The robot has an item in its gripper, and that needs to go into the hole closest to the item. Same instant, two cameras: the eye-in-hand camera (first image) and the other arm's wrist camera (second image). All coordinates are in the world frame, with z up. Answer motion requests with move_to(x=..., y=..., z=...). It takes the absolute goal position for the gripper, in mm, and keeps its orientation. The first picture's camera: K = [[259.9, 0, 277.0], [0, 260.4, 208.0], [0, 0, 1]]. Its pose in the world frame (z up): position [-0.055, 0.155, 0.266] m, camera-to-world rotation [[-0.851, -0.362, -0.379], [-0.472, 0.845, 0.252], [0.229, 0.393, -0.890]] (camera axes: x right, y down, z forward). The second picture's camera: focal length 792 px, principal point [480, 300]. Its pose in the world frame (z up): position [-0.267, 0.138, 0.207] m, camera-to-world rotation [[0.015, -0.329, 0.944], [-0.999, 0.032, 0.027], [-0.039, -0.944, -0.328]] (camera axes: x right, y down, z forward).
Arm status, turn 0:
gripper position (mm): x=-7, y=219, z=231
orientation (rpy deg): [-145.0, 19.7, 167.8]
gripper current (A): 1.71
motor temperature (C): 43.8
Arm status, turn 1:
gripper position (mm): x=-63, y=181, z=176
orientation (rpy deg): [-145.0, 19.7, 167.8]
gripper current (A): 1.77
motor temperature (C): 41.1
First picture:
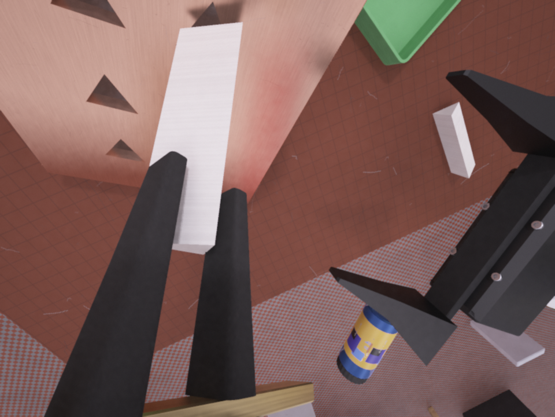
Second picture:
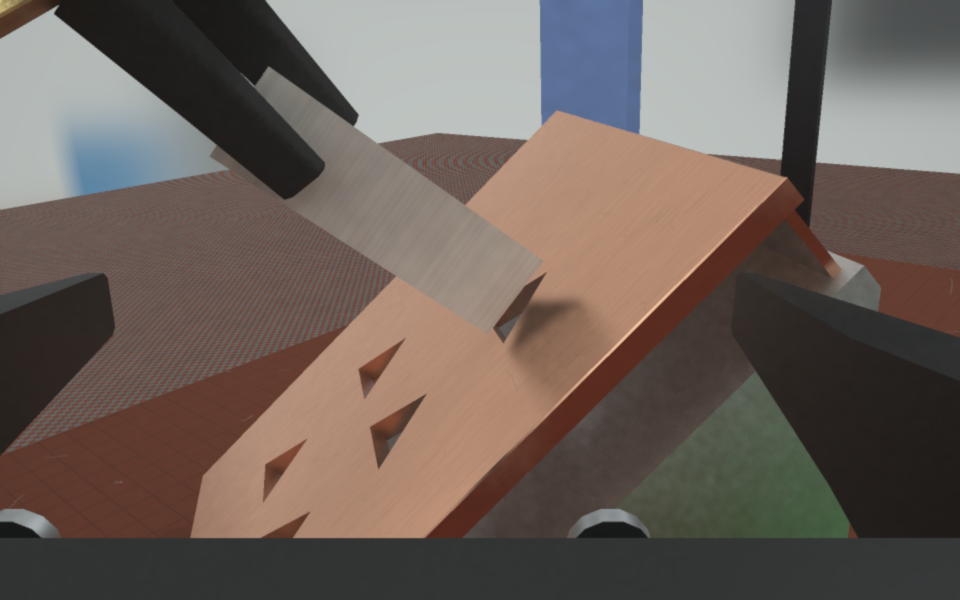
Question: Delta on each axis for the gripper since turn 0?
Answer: x=-56, y=-38, z=-55
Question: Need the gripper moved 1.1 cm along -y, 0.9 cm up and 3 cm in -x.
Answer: move_to(x=-93, y=170, z=185)
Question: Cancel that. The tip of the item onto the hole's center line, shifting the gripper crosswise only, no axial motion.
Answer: move_to(x=-60, y=185, z=173)
